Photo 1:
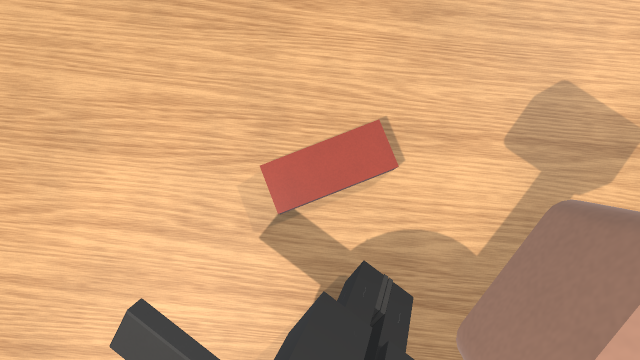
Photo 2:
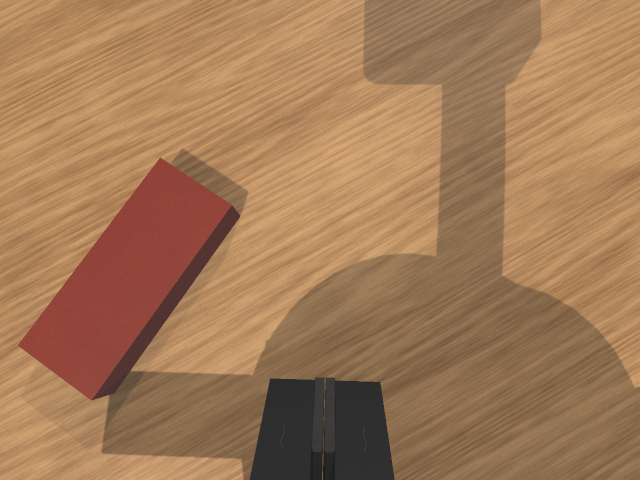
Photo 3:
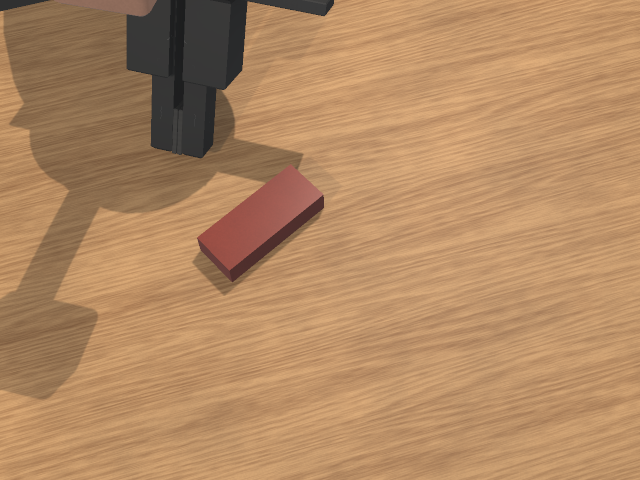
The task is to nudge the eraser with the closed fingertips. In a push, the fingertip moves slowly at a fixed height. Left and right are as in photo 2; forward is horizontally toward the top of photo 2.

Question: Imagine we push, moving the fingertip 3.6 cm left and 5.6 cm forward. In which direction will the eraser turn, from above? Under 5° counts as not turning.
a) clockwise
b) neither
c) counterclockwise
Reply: c

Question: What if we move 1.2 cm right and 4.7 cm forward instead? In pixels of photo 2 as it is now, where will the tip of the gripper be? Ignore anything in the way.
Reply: (367, 224)

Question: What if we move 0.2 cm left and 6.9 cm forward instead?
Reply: (317, 148)
